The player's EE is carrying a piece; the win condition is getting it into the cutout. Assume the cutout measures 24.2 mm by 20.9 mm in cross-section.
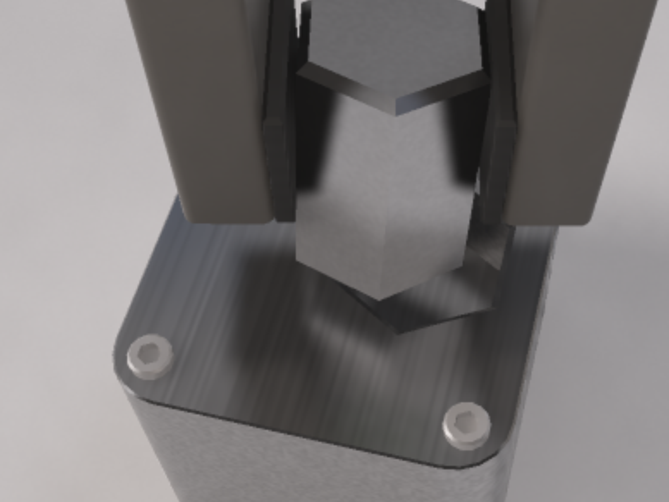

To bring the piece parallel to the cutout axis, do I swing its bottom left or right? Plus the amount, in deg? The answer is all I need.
right, 5°
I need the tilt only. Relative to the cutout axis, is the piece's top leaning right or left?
right
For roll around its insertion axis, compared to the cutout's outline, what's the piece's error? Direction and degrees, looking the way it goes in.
Counterclockwise 14°
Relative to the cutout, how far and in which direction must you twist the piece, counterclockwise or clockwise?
Twist it 14° clockwise.
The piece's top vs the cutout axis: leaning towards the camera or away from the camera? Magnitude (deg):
away, 9°
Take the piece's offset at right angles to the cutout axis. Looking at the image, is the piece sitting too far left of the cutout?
Yes
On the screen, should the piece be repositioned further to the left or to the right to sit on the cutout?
It should be repositioned further to the right.
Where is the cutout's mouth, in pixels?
(421, 247)
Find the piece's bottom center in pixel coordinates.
(378, 233)
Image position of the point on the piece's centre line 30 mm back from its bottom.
(393, 48)
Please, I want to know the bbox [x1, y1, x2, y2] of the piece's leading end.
[306, 177, 450, 293]
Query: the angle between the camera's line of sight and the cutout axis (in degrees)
32°
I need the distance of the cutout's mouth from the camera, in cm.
15.4 cm
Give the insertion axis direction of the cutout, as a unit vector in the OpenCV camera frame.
[0.01, 0.53, 0.84]
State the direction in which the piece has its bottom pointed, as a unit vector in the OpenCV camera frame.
[-0.07, 0.66, 0.75]
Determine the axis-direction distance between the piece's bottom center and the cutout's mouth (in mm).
3.9 mm
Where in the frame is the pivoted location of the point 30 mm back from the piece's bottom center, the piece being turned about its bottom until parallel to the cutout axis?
(369, 78)
